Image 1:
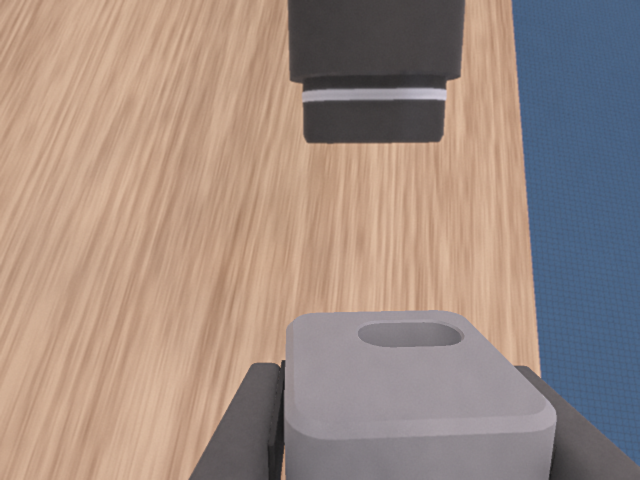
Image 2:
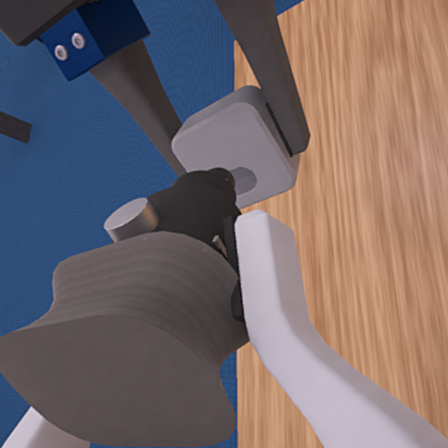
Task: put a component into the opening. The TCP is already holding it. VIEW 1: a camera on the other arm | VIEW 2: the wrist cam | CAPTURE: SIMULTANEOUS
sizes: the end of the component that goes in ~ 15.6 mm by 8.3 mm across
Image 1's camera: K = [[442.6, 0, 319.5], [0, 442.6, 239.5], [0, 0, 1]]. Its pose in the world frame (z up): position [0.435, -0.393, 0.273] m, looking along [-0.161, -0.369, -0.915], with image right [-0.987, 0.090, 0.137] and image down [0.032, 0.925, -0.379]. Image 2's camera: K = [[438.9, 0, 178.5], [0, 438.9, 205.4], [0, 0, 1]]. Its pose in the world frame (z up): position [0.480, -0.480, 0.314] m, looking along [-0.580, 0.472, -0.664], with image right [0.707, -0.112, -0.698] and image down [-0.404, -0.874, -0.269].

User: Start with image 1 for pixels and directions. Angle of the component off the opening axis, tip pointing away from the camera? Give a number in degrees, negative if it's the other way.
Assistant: 2
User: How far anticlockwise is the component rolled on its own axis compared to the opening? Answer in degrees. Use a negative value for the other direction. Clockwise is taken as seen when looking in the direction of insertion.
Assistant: -5
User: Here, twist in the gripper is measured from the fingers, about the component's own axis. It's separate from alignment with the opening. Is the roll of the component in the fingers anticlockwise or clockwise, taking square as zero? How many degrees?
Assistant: clockwise, 5°
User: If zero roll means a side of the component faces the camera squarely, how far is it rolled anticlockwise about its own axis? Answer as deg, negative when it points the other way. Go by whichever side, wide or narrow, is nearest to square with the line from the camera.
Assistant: 5
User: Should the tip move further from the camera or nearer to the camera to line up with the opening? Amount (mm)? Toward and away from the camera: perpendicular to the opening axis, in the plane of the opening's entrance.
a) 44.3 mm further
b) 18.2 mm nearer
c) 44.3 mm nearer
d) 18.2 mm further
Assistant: d
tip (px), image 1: (372, 142)
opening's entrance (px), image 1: (409, 332)
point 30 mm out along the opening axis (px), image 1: (418, 146)
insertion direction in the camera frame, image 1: [0.00, 0.98, 0.22]
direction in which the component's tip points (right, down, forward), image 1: [0.01, 0.97, 0.24]
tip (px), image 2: (208, 184)
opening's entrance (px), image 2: (233, 184)
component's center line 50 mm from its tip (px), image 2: (136, 326)
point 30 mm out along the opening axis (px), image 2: (211, 238)
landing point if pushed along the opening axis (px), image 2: (232, 133)
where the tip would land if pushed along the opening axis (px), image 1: (365, 387)
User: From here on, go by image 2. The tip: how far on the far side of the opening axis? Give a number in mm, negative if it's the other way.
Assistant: -17.9
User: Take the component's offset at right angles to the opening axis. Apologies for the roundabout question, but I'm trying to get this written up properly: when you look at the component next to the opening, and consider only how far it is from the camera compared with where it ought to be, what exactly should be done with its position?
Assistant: Move it farther from the camera
